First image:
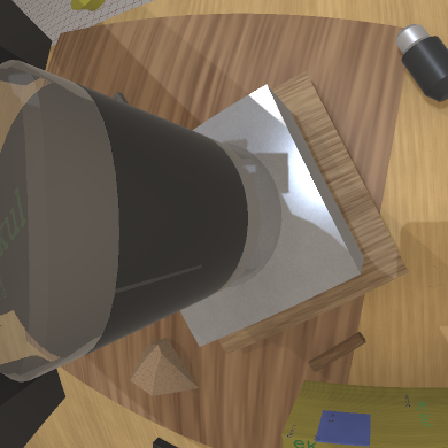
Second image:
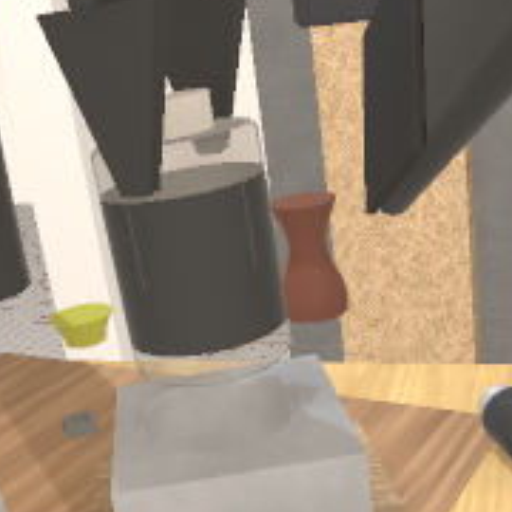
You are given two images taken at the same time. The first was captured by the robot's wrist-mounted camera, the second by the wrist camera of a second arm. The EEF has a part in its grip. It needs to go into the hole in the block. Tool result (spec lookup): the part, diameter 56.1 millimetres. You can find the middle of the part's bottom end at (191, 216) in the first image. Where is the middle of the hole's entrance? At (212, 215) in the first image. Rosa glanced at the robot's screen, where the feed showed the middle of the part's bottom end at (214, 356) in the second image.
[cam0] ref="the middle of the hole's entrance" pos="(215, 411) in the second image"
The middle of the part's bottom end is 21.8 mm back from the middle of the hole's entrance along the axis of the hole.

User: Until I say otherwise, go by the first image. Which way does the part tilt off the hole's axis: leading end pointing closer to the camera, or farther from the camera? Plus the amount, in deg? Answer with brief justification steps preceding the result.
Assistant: If it were straight, the part would be seen about 32° from end-on
It's seen about 34° from end-on
Its rear end leans 34 - 32 = 2° farther from the camera, so its leading end points closer to the camera
Answer: 2 deg closer
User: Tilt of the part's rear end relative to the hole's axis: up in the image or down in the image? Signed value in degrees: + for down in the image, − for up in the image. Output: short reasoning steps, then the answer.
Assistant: Leading end at (191, 216)
50 mm back along its center line: (81, 219)
If it were straight, that would be at (85, 221)
The difference has a component of 2.6 px up in the image
At about 4.44 px/mm, that's 2.6 / 4.44 = 0.6 mm
Its rear end leans asin(0.6 / 50) = 1° that way, so its leading end points down in the image
Answer: -1
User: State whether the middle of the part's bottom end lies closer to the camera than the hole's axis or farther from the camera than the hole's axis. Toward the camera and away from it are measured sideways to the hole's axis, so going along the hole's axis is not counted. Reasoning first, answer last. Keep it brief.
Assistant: The first image: leading end at (191, 216), hole at (212, 215)
The second image: leading end at (214, 356), hole at (215, 411)
Let g be the gap along the axis, d the offset away from the first image's camera, and s the offset downward in the first image
s ≈ -0.1 mm
In the first image it looks 7.9 mm out along the axis: 0.47 g + 0.88 d = 7.9
In the second image it looks 19.3 mm out along the axis: 0.9 g + 0.17 d - 0.39 s = 19.3
Solving: g = 21.9 mm, d = -2.7 mm
Answer: Closer
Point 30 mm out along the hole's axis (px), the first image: (172, 217)
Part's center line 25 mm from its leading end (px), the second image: (201, 290)
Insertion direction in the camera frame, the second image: [0.15, 0.92, 0.36]
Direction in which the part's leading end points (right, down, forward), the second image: [0.18, 0.93, 0.33]
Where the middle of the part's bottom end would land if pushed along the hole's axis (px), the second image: (223, 411)
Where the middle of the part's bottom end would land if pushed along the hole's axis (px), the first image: (218, 215)
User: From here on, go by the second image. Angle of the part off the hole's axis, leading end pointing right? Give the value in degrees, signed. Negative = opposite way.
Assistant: 1
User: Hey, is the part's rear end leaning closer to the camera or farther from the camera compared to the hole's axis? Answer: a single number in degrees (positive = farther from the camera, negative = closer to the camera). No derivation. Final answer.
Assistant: 1
